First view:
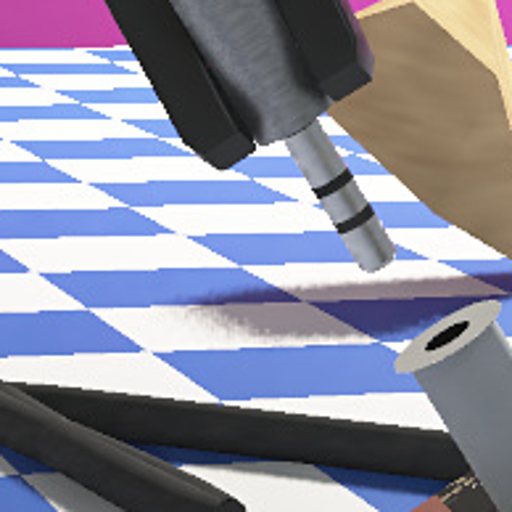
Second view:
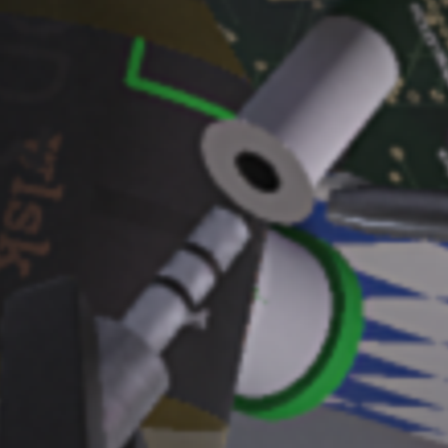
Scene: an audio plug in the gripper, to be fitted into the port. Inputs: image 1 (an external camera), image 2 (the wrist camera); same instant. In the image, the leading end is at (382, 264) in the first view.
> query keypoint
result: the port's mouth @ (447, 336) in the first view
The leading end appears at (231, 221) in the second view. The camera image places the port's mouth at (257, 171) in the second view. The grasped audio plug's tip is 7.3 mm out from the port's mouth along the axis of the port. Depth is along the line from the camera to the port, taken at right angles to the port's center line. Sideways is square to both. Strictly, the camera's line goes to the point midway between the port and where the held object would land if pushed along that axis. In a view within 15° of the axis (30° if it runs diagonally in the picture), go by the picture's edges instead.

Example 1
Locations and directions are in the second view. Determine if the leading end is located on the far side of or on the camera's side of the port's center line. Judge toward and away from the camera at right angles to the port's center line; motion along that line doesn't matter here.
Camera's side

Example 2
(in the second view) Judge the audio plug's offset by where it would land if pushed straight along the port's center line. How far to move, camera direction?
3.5 mm away from the camera.

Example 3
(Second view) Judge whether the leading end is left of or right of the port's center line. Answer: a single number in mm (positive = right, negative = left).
+0.9

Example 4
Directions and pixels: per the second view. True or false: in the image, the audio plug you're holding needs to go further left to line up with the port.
True

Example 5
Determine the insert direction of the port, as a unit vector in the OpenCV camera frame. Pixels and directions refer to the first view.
[0.52, 0.82, 0.25]

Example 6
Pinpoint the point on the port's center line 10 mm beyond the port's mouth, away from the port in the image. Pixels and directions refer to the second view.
(186, 257)

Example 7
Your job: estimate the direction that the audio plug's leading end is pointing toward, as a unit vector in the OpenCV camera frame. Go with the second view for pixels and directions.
[0.52, -0.56, 0.65]

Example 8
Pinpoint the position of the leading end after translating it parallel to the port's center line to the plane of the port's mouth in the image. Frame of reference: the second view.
(283, 159)

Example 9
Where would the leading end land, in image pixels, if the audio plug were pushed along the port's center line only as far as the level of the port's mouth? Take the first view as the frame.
(426, 336)
